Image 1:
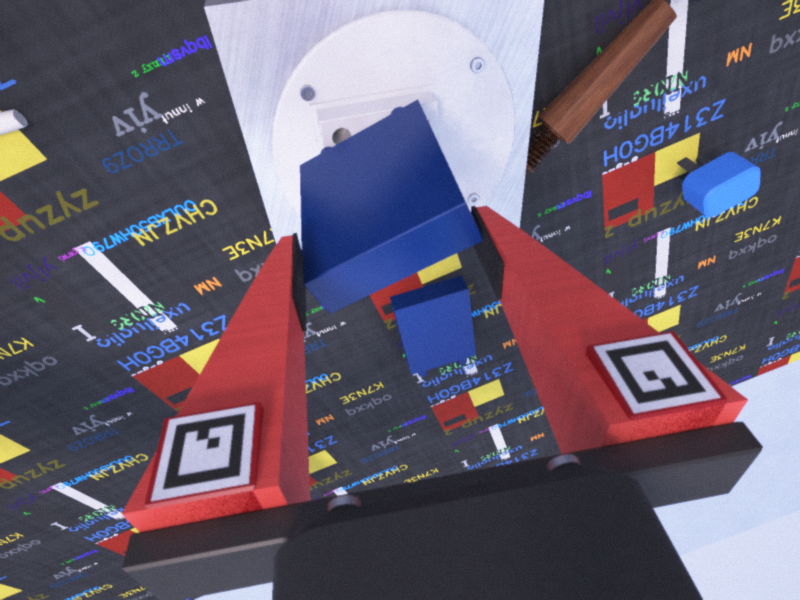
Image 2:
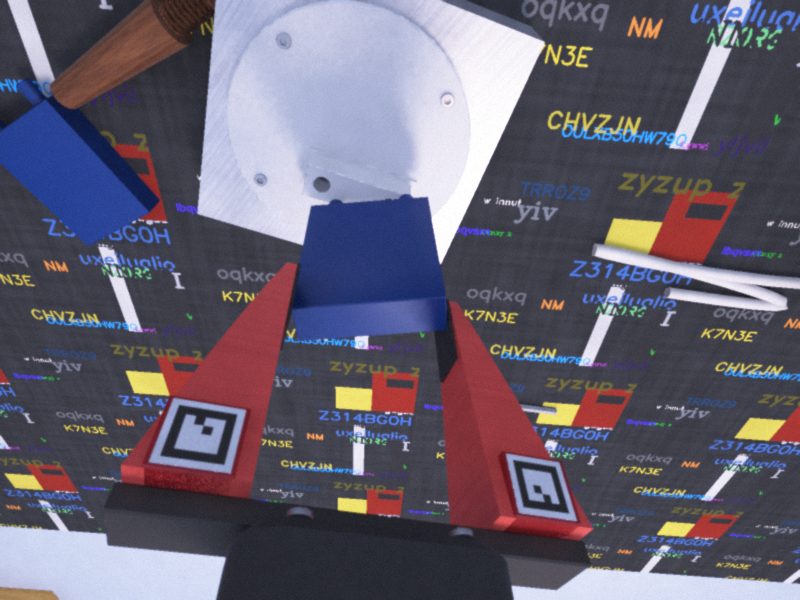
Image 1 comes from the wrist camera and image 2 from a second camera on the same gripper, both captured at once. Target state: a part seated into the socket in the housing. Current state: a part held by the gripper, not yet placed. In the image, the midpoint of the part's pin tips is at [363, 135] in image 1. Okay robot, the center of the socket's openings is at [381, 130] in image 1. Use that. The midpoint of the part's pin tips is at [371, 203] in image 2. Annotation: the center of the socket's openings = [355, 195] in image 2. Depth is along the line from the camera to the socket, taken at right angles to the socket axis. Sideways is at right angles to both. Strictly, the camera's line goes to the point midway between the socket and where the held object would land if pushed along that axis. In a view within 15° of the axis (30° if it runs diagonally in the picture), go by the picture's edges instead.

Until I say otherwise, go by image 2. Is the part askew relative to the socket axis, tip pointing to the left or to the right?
left

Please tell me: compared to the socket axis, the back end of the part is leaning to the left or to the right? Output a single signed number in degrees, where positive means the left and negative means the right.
-5

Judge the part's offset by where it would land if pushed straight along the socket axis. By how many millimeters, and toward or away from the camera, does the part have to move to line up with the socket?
1.0 mm toward the camera.

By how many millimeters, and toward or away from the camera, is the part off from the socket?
1.0 mm away from the camera.

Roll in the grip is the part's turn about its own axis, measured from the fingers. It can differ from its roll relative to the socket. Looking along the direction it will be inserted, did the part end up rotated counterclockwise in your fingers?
Yes

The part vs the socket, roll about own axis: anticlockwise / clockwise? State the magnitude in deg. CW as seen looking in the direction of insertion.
anticlockwise, 22°

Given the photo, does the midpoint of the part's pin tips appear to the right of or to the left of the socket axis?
right
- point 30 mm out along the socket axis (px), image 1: [398, 164]
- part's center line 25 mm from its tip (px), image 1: [370, 165]
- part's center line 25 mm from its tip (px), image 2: [371, 231]
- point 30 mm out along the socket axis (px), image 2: [347, 229]
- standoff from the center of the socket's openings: 1.6 mm
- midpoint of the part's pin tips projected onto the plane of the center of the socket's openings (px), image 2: [371, 201]
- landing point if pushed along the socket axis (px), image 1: [362, 133]
